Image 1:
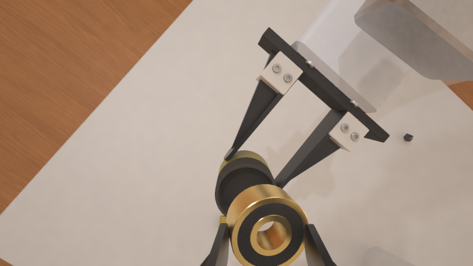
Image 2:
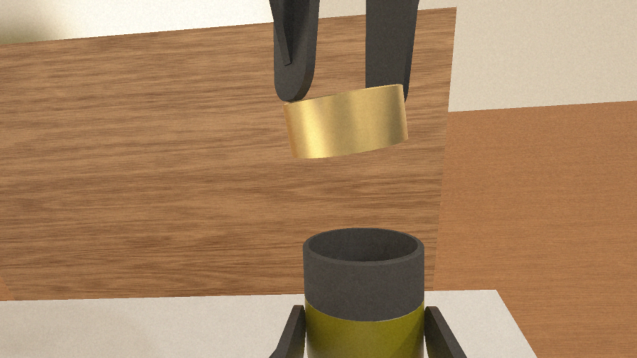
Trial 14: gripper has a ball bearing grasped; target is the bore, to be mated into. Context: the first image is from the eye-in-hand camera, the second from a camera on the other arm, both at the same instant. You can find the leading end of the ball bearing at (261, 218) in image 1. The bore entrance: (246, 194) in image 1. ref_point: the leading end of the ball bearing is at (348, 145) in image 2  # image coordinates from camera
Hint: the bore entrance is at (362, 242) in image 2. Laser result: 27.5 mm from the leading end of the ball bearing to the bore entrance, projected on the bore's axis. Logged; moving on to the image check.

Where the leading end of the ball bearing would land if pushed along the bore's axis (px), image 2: (351, 247)
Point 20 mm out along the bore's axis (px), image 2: (360, 172)
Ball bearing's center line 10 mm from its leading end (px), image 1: (268, 231)
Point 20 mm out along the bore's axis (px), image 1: (248, 213)
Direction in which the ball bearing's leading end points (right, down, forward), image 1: [-0.19, -0.16, 0.97]
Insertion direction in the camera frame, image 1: [-0.02, -0.17, 0.99]
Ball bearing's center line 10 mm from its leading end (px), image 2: (343, 107)
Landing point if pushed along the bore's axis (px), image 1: (256, 192)
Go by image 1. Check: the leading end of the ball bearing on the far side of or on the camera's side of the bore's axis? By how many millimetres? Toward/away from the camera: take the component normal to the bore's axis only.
0.6 mm to the camera's side
